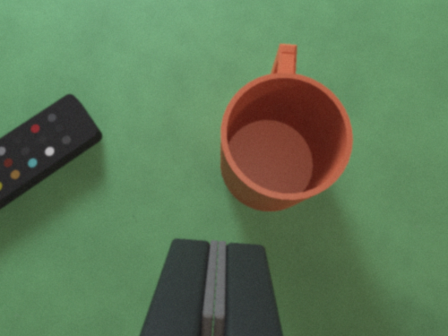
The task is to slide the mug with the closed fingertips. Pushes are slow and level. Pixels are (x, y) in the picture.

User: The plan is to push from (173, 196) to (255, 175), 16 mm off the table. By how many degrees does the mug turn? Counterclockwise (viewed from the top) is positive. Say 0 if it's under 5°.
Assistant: 22
